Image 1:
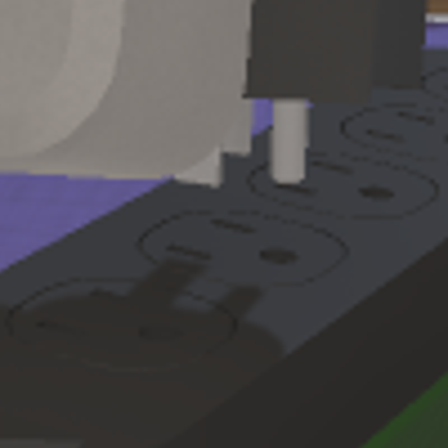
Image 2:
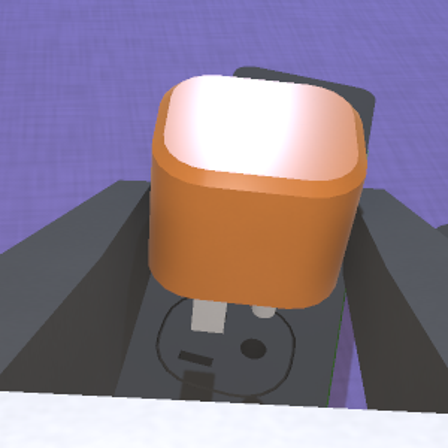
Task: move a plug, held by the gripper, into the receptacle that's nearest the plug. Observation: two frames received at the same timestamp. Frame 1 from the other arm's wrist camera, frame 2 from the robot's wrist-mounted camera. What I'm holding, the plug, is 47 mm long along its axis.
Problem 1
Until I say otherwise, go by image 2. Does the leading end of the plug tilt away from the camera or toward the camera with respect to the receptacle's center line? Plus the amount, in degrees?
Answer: 3 deg away

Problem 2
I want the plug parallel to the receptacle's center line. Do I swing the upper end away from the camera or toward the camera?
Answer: Away

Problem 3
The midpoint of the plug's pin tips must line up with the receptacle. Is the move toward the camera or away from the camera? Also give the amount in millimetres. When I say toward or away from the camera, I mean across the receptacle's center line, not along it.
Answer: 0.8 mm away

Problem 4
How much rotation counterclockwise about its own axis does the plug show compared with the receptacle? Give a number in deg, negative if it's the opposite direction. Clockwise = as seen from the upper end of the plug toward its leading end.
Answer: 10
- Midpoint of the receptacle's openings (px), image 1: [242, 246]
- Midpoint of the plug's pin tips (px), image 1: [248, 172]
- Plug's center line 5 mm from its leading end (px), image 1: [249, 140]
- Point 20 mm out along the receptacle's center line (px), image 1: [249, 115]
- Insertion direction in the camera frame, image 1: [-0.05, 0.87, 0.48]
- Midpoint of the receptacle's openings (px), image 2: [226, 342]
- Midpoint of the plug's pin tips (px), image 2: [234, 307]
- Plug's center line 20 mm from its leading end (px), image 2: [244, 238]
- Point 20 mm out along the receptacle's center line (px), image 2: [236, 276]
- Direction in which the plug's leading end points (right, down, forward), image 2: [-0.07, 0.73, 0.67]
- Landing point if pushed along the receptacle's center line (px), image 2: [228, 345]
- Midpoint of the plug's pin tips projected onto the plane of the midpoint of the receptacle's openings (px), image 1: [243, 249]
